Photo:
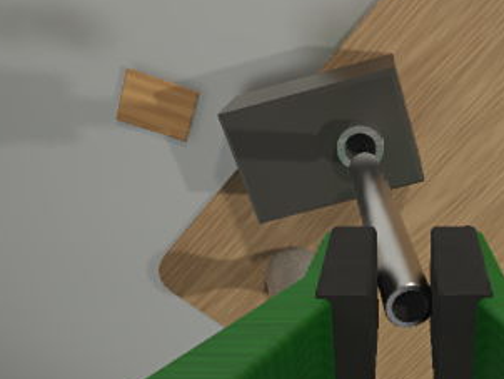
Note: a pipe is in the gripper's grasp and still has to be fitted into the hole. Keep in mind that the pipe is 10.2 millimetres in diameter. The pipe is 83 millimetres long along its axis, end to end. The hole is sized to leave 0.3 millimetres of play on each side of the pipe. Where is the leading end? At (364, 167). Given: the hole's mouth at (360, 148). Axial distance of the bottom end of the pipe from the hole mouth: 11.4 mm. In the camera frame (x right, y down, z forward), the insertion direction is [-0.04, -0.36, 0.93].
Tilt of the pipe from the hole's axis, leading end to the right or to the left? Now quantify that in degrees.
Left, 7°
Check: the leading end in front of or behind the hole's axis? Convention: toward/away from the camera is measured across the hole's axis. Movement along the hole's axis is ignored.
Behind
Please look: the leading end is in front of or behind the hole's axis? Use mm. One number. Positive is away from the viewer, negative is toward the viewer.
+2.7
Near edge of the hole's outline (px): (361, 133)
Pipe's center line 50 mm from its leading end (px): (386, 235)
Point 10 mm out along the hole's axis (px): (359, 158)
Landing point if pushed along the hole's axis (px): (365, 156)
